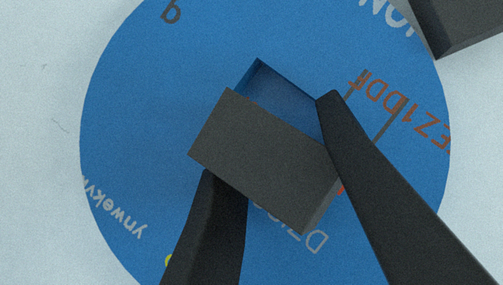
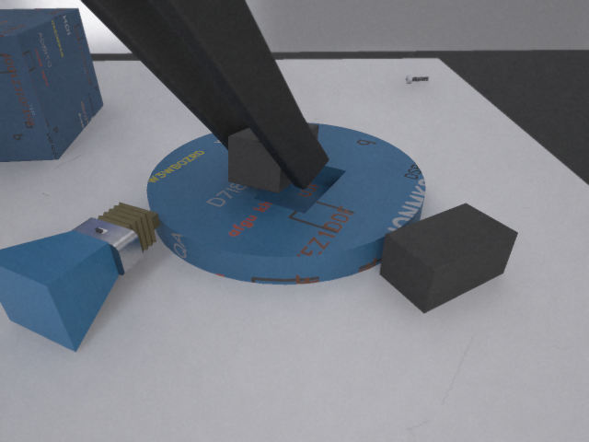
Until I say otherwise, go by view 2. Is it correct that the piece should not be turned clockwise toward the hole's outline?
No
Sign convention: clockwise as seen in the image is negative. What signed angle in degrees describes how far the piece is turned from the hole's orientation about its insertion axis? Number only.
6
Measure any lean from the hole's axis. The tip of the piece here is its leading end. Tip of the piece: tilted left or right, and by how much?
Left by 4°
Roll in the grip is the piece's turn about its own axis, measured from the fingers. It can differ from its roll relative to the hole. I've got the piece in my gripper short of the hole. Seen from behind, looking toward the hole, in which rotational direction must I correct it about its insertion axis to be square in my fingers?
Clockwise
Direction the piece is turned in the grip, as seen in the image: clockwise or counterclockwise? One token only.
counterclockwise
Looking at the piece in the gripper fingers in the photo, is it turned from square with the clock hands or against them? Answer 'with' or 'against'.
against
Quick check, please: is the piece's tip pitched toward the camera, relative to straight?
Yes
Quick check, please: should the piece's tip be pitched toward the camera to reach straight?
No
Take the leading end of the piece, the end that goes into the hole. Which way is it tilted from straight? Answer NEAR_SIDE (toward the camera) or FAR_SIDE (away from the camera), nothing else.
NEAR_SIDE
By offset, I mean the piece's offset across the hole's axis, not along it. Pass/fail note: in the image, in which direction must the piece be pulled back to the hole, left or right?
Right
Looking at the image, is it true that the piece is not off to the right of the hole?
Yes
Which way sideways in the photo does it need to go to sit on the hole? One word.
right
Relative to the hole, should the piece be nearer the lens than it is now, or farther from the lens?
Farther
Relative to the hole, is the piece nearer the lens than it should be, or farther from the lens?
Nearer
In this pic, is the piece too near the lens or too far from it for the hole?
Too near
